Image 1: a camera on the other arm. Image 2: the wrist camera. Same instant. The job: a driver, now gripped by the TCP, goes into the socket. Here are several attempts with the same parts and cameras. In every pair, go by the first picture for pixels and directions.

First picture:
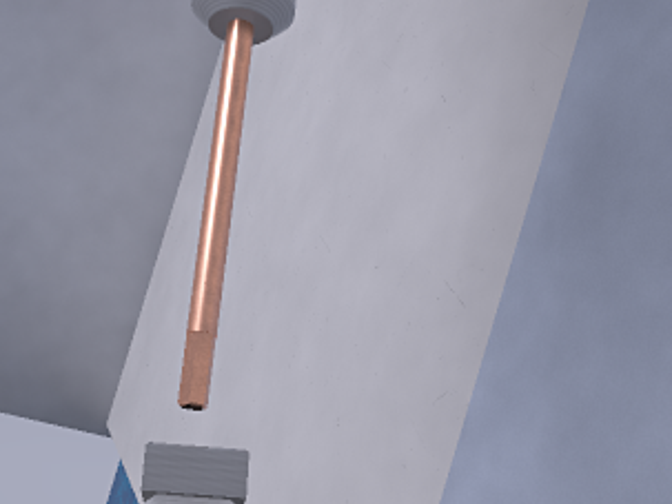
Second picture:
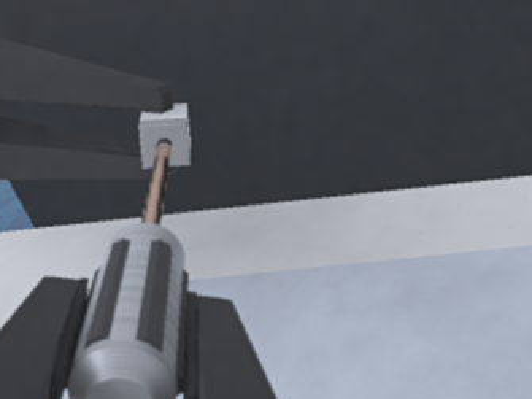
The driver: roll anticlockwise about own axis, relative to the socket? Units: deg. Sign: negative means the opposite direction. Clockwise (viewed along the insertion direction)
-12
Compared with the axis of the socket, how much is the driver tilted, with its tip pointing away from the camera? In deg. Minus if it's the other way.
2
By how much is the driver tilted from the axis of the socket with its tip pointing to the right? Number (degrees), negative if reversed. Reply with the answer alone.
-2
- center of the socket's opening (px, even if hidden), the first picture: (196, 456)

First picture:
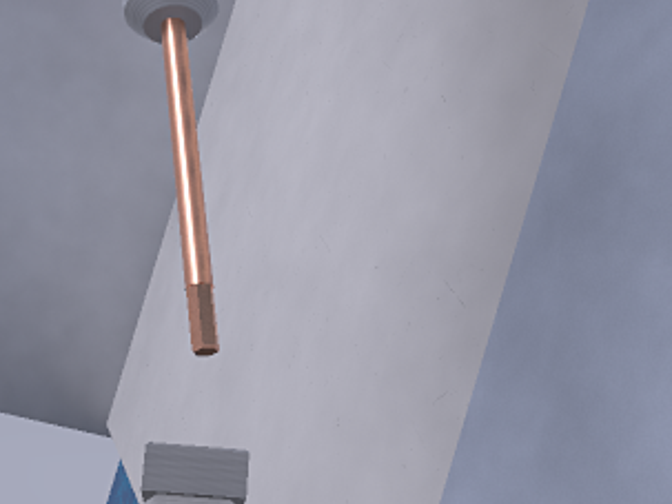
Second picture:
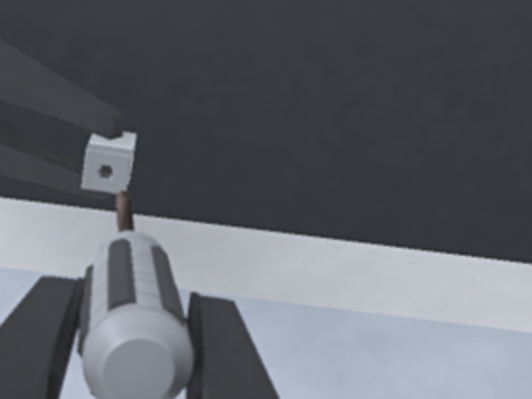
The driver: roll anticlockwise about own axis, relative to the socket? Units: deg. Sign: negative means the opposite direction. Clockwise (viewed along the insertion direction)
-14
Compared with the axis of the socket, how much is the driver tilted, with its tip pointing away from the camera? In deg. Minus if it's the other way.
-5
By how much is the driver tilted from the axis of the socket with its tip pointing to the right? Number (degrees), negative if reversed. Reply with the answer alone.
10
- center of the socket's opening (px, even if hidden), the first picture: (196, 456)

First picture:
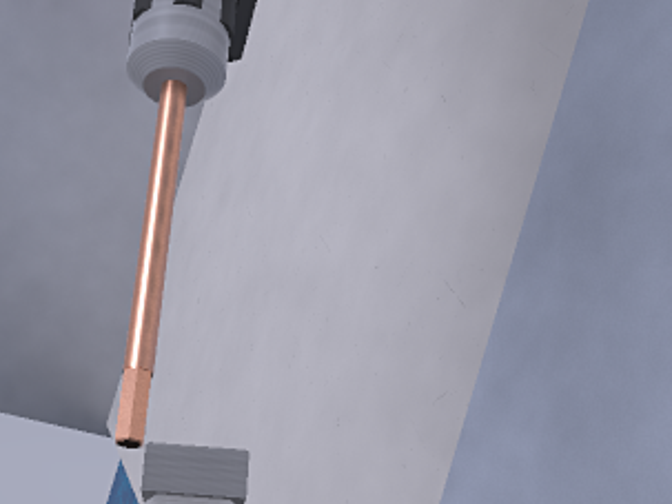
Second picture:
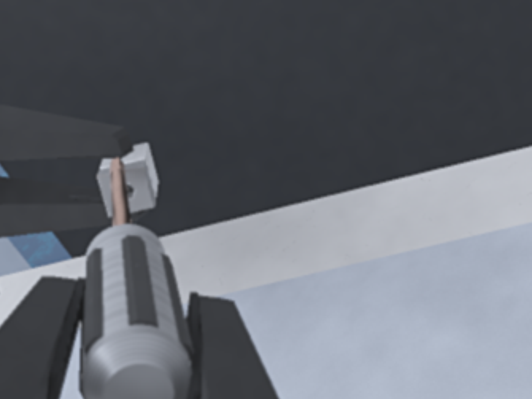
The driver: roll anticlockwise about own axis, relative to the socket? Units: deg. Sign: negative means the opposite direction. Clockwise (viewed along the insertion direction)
0
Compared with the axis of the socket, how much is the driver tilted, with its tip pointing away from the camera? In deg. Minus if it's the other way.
-7
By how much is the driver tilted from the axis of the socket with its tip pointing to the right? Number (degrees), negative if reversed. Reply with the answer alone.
-1
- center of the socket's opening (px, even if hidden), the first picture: (196, 456)

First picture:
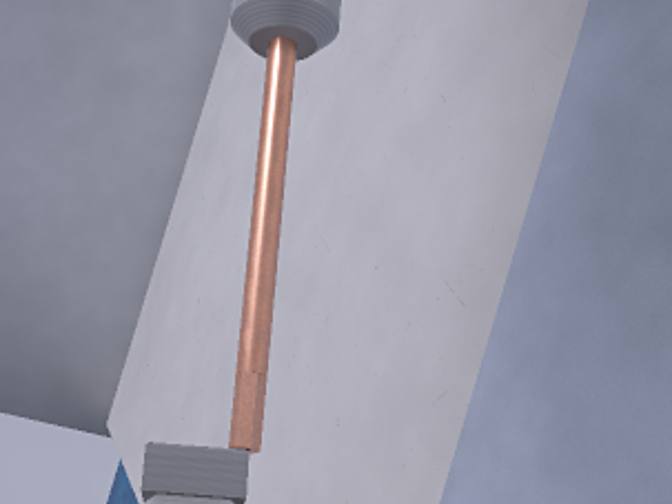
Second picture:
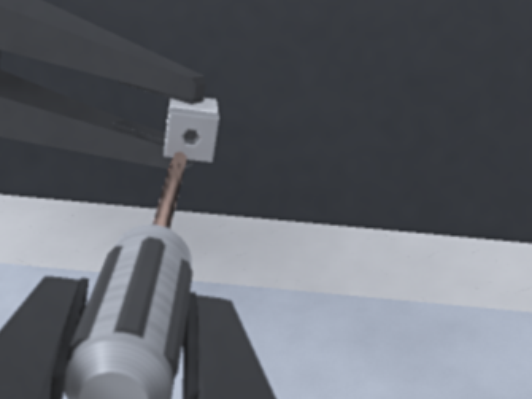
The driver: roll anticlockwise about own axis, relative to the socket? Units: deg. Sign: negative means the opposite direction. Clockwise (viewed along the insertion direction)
20
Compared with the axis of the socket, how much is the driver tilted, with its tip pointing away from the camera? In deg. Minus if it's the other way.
4
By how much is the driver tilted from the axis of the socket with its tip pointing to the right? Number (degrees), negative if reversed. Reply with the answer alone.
-2
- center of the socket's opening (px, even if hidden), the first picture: (196, 456)

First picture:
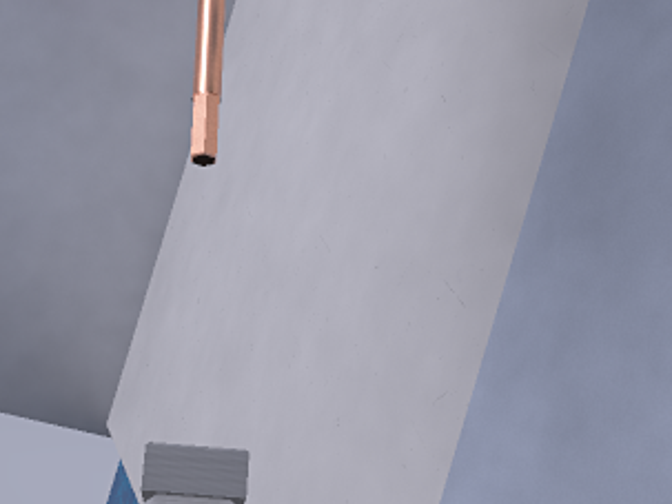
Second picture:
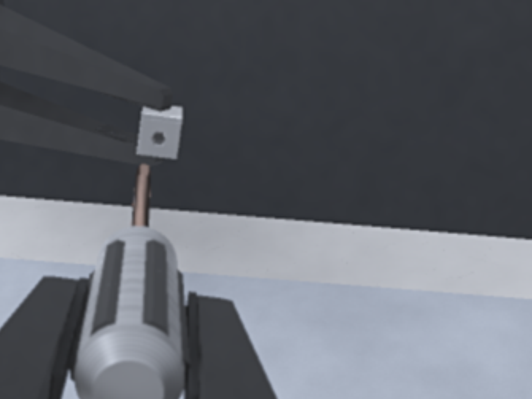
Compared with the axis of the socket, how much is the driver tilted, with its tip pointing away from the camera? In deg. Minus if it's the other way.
-1
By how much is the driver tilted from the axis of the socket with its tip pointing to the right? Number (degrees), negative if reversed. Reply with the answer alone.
2
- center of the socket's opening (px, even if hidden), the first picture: (196, 456)
